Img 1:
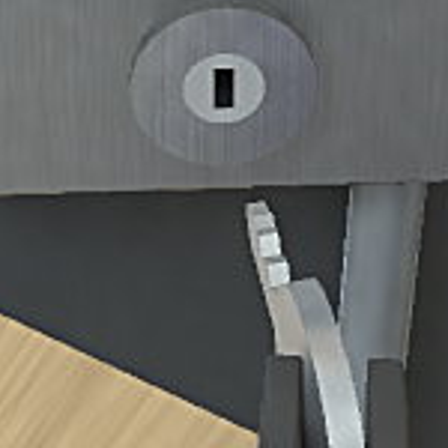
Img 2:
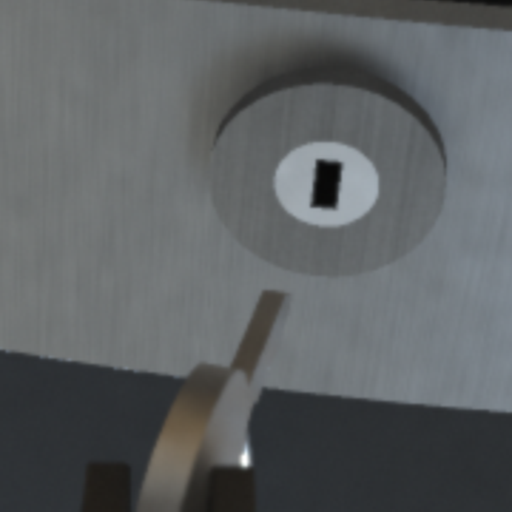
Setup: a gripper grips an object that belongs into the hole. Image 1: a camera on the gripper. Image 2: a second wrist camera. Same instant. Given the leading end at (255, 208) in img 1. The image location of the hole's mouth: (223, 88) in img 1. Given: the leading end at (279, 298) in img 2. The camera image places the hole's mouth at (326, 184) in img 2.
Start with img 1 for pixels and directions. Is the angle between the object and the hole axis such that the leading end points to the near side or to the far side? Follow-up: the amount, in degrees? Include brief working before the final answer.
If it were straight, the object would be seen about 41° from end-on
It's seen about 43° from end-on
Its tail end leans 43 - 41 = 2° to the far side, so its leading end points to the near side
Answer: Near side, 2 degrees
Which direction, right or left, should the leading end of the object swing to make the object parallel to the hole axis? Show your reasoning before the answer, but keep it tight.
Leading end at (255, 208)
30 mm back along its center line: (311, 398)
If it were straight, that would be at (272, 401)
The difference has a component of 38.9 px right
At about 9.11 px/mm, that's 38.9 / 9.11 = 4.3 mm
Its tail end leans asin(4.3 / 30) = 8° that way, so its leading end points left
Answer: Right
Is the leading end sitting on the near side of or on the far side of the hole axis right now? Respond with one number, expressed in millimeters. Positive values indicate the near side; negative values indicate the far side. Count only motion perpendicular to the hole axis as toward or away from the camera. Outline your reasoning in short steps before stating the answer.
Img 1: leading end at (255, 208), hole at (223, 88)
Img 2: leading end at (279, 298), hole at (326, 184)
Let g be the gap along the axis, d the offset away from img 1's camera, and s the offset to the right in img 1
s ≈ 3.2 mm
In img 1 it looks 15.6 mm out along the axis: 0.59 g + 0.81 d - 0.01 s = 15.6
In img 2 it looks 12.6 mm out along the axis: 0.58 g - 0.81 d + 0.07 s = 12.6
Solving: g = 23.9 mm, d = 1.9 mm
Answer: -1.9
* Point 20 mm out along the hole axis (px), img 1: (229, 179)
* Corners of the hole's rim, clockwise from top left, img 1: (213, 68), (234, 68), (234, 108), (213, 108)
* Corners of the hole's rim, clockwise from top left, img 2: (316, 158), (343, 161), (336, 209), (310, 206)
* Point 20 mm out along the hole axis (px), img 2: (312, 290)
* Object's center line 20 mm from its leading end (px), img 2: (228, 422)
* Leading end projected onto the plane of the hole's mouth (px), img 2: (299, 170)
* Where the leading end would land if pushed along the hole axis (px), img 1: (245, 97)
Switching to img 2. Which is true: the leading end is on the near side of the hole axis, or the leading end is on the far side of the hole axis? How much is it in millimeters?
Near side, 1.6 mm
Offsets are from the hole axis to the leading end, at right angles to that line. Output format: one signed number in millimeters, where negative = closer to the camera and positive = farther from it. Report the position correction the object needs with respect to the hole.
1.6
